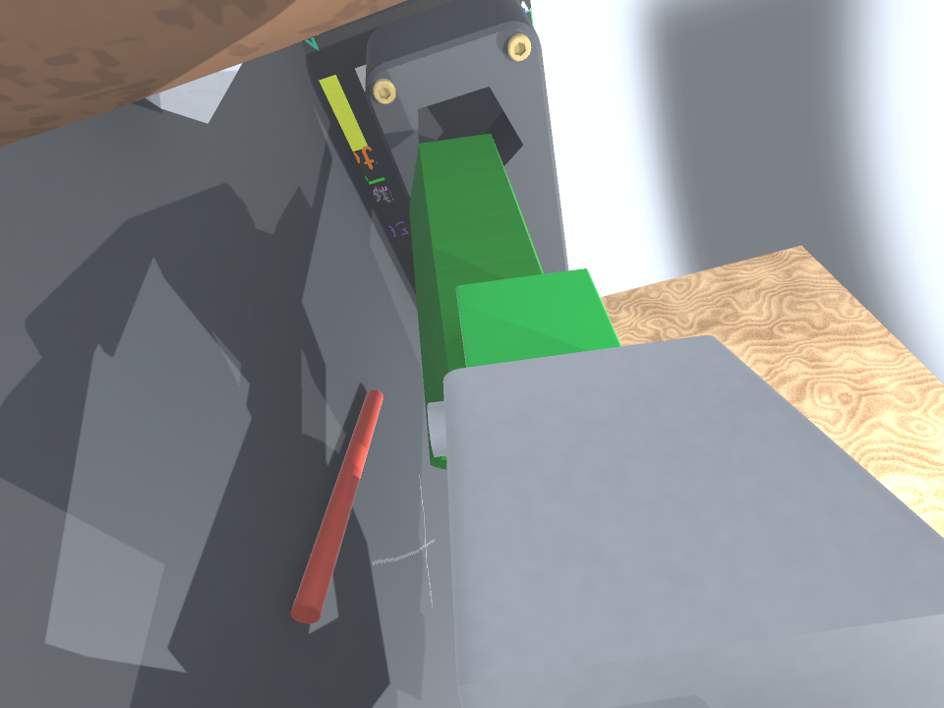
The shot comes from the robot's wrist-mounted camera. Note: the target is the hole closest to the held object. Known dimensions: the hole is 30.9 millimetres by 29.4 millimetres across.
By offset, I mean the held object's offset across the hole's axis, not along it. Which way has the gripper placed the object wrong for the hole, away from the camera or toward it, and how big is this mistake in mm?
Away from the camera, 3.2 mm.

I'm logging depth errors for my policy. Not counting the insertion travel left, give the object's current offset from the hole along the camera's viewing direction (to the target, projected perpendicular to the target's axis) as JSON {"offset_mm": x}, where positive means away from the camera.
{"offset_mm": 3.2}

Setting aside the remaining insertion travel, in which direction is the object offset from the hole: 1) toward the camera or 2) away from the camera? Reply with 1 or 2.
2

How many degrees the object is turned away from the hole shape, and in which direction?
10° clockwise

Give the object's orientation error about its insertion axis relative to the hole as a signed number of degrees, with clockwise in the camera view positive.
10°

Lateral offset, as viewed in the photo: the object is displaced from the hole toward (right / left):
Left

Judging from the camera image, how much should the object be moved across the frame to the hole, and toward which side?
3.8 mm toward the right

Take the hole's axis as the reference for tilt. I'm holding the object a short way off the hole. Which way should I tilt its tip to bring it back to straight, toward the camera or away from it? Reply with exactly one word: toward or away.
toward
